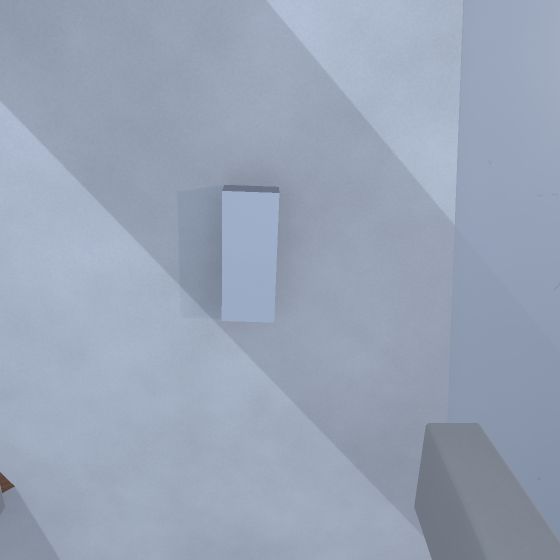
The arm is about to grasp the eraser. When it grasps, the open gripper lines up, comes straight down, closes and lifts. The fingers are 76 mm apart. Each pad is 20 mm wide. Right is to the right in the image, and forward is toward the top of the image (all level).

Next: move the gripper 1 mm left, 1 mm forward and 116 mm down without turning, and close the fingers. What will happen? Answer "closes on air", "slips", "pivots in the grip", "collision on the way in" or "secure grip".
secure grip

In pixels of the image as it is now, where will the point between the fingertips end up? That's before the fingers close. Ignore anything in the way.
[239, 256]
